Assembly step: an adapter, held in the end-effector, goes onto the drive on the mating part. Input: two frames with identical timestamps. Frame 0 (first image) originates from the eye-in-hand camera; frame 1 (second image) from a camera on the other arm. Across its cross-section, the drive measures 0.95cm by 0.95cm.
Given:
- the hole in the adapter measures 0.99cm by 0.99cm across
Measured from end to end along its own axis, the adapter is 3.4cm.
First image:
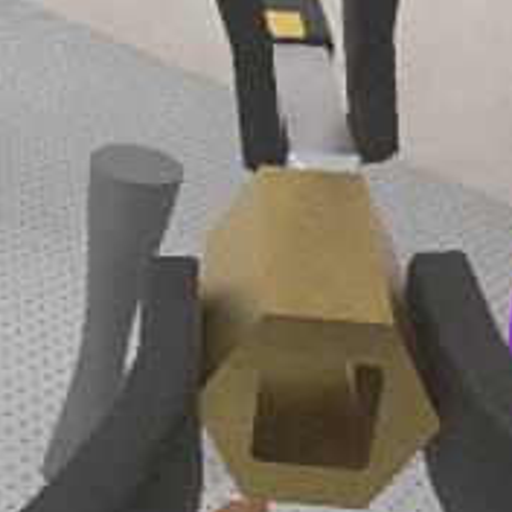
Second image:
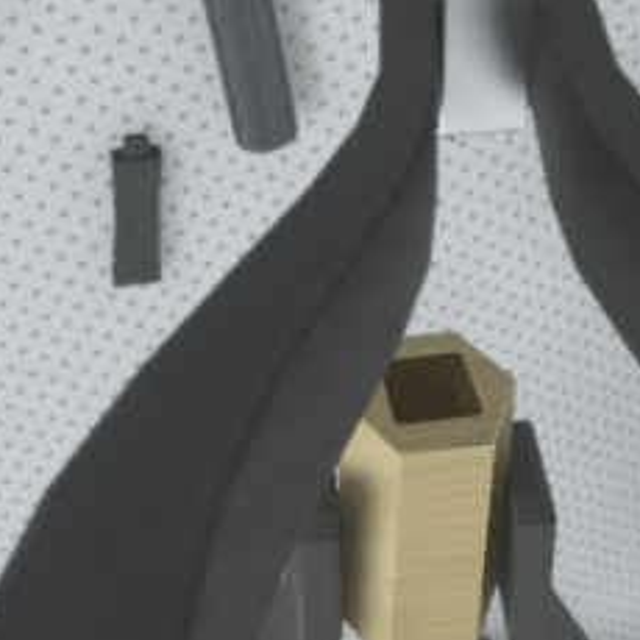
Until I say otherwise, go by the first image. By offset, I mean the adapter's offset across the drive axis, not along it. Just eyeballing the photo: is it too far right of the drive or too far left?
It's too far left.

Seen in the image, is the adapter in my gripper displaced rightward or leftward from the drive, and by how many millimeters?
Leftward, 3.6 mm

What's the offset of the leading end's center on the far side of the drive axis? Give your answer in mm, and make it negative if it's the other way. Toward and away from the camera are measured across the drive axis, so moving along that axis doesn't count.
-8.3

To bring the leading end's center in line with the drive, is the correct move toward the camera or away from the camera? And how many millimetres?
Away, 8.3 mm

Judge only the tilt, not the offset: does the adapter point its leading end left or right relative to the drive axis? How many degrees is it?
Right, 1.7°

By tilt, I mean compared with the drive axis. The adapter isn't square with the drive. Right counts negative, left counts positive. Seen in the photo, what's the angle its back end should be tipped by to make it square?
-1.7°

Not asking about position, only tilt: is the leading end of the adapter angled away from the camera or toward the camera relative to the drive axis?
Away
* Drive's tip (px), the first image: (322, 194)
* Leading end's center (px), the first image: (301, 246)
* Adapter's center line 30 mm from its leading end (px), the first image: (313, 390)
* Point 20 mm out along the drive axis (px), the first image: (338, 264)
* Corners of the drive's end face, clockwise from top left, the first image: (295, 165), (356, 168), (349, 222), (290, 219)
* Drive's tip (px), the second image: (473, 120)
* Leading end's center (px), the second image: (429, 387)
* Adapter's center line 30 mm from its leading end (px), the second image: (417, 576)
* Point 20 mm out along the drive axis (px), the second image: (467, 268)
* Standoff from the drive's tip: 30.2 mm
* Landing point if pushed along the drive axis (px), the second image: (434, 165)
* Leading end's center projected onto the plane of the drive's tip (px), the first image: (283, 141)

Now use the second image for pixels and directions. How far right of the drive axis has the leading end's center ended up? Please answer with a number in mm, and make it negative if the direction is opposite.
-3.8

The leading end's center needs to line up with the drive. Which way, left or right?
Right

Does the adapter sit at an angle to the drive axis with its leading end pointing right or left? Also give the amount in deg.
Right, 1.8°

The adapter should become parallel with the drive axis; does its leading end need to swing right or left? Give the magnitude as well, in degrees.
Left, 1.8°
